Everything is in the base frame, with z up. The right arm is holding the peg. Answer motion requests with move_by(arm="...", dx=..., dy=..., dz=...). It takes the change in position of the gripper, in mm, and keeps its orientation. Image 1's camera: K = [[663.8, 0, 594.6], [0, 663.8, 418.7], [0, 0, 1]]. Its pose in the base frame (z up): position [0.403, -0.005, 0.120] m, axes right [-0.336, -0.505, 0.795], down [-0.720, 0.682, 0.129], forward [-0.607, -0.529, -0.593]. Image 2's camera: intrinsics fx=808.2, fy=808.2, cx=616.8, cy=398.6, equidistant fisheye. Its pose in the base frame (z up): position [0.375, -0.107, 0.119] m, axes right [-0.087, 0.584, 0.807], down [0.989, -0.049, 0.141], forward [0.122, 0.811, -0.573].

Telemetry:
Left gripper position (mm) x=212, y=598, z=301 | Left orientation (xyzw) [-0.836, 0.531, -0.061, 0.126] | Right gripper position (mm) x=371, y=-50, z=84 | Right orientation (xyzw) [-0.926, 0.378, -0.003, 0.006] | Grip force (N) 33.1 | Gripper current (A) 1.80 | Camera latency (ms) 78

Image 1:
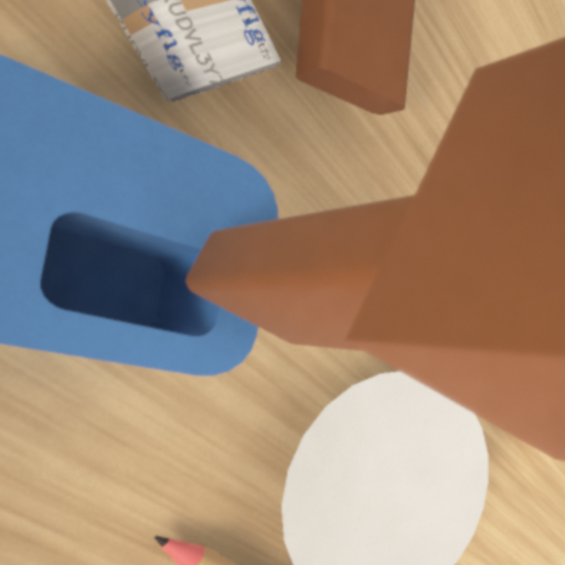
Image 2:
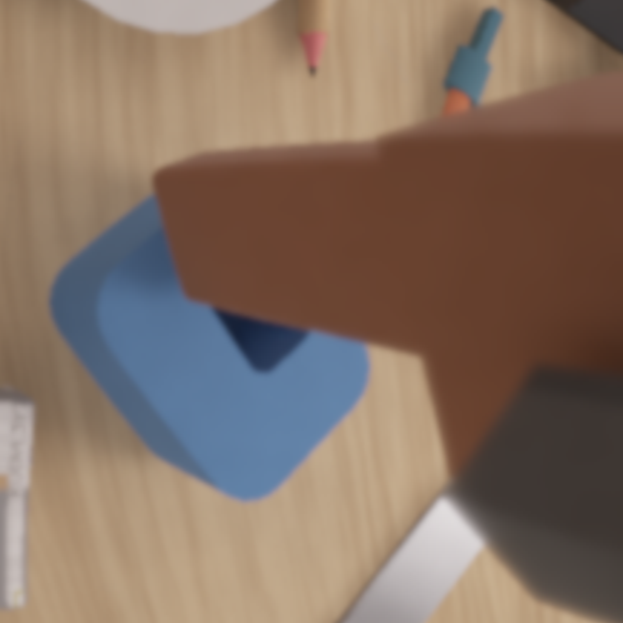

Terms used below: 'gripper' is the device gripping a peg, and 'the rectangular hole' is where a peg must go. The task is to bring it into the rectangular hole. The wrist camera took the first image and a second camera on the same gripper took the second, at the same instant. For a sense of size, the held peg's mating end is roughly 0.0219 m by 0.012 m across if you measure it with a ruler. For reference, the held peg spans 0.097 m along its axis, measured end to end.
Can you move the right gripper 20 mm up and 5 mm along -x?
move_by(arm="right", dx=-5, dy=0, dz=20)
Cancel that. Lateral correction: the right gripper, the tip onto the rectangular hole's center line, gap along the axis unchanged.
move_by(arm="right", dx=11, dy=13, dz=0)
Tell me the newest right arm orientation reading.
[-0.926, 0.378, -0.003, 0.006]
